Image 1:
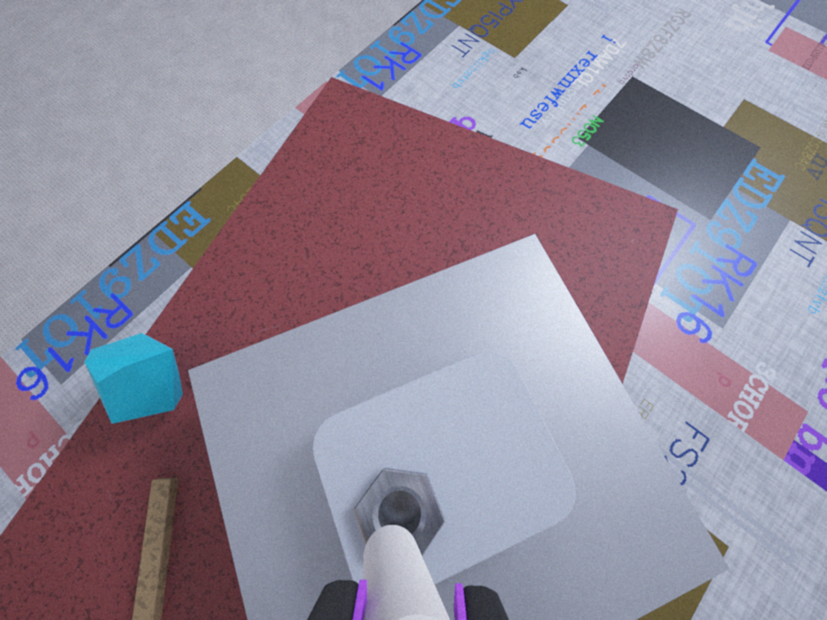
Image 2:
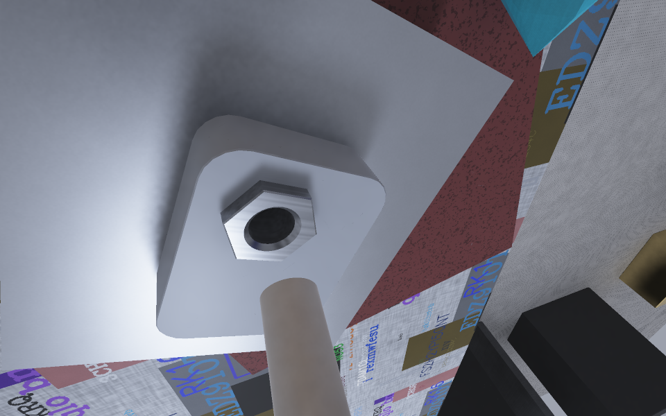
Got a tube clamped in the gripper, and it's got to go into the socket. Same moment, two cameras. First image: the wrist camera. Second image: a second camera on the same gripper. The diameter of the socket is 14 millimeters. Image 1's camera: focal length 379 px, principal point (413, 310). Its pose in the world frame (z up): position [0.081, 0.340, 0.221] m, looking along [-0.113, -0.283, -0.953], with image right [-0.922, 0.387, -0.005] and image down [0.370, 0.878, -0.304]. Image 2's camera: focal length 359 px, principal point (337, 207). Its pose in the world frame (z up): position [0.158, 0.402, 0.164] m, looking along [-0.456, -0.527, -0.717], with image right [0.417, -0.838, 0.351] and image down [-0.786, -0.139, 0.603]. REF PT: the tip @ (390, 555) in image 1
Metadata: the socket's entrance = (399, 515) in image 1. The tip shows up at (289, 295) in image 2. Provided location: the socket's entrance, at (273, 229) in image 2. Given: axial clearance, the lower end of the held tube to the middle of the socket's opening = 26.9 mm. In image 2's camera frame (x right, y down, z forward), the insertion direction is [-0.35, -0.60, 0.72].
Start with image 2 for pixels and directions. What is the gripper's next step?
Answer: Swing the tube's back end 6 deg right and 4 deg to the near side, pivoting on its tip. Move the tube 1.4 mm right and 3.8 mm to the far side. Then guide it straight in.
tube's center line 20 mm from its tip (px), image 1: (397, 587)
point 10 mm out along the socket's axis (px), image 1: (398, 522)
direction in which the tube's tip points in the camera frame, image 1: [-0.12, 0.30, 0.95]
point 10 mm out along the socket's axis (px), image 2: (281, 253)
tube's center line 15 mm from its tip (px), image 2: (301, 357)
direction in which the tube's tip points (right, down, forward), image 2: [-0.26, -0.68, 0.69]
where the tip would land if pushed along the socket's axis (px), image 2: (265, 222)
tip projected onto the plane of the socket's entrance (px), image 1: (396, 529)

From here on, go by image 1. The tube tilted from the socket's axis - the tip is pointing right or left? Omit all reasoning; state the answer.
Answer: left

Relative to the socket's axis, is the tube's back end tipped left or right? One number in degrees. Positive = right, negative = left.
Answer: 7

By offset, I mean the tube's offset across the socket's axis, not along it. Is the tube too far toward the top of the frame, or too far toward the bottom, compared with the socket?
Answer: Too far toward the bottom
